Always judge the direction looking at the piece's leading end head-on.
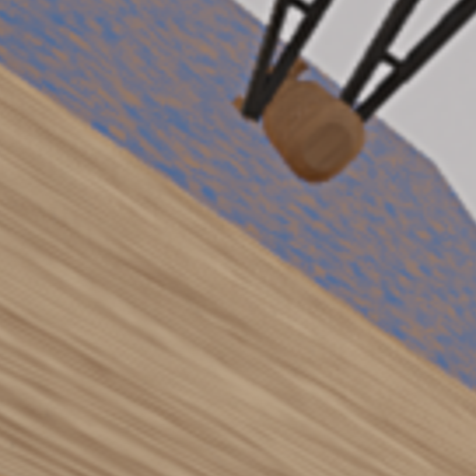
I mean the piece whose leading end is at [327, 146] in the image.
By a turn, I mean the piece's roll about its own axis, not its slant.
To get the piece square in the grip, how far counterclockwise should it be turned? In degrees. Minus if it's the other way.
17
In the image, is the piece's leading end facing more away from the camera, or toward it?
Toward
